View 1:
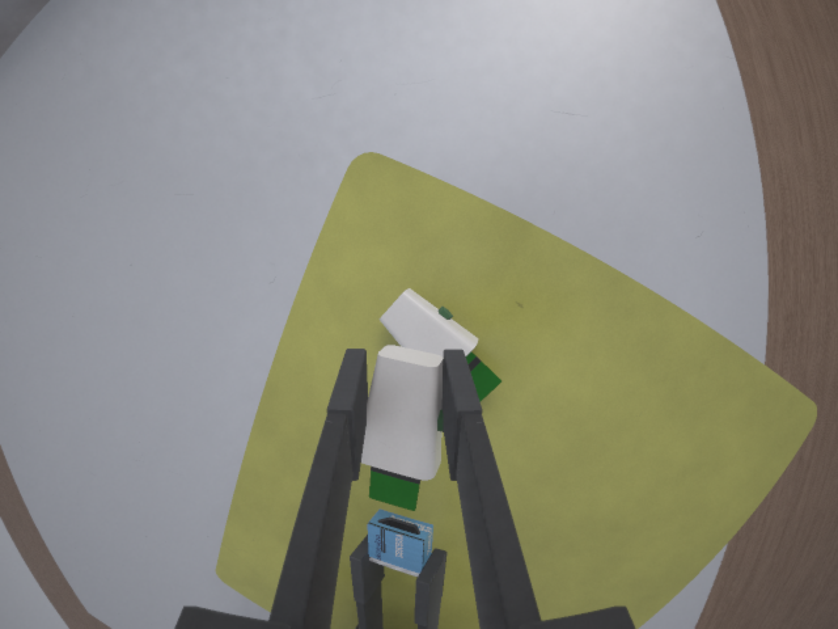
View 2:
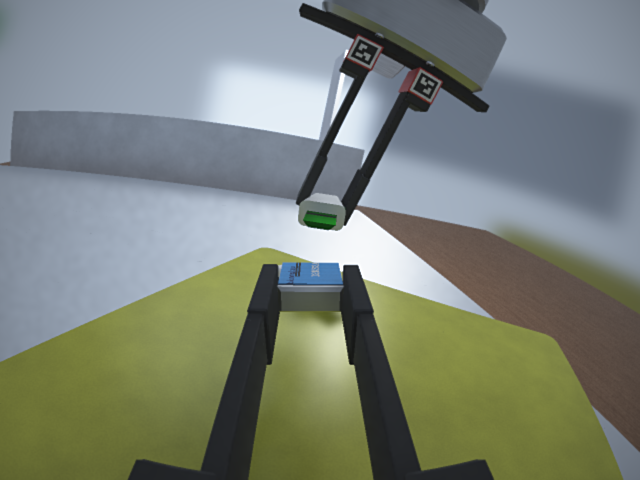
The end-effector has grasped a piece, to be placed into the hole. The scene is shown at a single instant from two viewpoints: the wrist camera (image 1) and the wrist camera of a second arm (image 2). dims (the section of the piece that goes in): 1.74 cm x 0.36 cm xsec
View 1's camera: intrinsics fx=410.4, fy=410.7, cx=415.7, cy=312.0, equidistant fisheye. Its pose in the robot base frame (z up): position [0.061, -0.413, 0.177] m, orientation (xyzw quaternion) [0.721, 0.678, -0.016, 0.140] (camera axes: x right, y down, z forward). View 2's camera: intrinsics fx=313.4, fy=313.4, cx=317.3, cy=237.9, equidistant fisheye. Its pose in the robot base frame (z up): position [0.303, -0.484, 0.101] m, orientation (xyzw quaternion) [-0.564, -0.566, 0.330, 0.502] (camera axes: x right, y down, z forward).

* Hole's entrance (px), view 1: [400, 524]
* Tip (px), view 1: [393, 502]
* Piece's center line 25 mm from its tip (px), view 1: [400, 445]
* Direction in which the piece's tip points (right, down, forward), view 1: [-0.11, 0.95, 0.28]
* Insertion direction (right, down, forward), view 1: [-0.03, 0.97, 0.23]
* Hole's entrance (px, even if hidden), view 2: [310, 274]
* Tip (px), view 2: [318, 225]
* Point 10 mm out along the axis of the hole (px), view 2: [310, 265]
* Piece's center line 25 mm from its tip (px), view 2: [322, 213]
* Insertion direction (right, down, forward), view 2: [0.02, 0.32, -0.95]
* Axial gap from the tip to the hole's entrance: 25.7 mm
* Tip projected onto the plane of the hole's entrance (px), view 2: [320, 242]
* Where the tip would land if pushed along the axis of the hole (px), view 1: [393, 550]
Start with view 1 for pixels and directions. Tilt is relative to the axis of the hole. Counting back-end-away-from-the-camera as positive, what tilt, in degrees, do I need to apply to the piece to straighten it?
3 degrees
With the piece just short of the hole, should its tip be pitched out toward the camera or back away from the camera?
Out toward the camera
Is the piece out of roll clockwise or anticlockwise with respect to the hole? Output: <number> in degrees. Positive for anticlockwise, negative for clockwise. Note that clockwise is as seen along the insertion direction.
+7
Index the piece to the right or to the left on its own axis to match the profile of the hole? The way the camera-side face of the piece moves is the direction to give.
Left
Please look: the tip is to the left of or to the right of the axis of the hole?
Left
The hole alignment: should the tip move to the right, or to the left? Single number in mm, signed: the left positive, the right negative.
-2.8
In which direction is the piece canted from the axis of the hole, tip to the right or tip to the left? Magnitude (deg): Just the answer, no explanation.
Left, 5°
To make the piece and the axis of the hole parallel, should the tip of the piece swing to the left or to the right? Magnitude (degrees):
Right, 5°
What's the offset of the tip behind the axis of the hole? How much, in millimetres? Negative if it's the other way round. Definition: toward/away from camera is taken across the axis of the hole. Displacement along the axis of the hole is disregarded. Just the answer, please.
-15.6
